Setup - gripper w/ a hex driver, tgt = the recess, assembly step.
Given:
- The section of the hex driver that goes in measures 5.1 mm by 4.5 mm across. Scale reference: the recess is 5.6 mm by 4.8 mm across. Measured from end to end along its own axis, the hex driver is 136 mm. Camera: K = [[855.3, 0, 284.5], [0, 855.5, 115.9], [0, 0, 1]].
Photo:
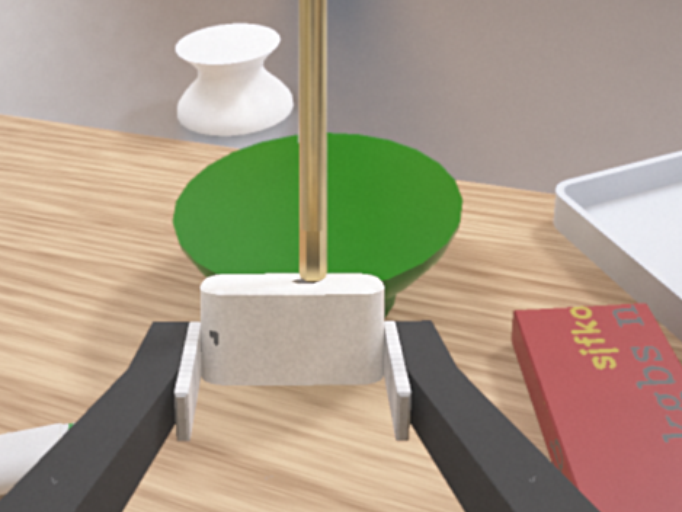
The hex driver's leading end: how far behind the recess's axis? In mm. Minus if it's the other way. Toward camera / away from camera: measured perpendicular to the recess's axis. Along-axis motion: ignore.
0.9
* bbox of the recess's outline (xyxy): [291, 278, 319, 284]
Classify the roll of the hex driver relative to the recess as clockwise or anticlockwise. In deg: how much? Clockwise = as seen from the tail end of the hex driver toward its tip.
clockwise, 2.9°
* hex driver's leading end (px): (313, 278)
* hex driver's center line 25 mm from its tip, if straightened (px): (312, 148)
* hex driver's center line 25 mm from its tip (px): (312, 150)
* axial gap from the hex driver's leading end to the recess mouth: 0.3 mm
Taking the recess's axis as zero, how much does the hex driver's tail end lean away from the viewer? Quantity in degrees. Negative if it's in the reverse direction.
-4.6
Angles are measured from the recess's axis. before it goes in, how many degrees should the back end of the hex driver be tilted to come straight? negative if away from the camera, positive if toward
-4.6°
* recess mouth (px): (305, 281)
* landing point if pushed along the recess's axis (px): (313, 280)
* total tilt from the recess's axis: 4.6°
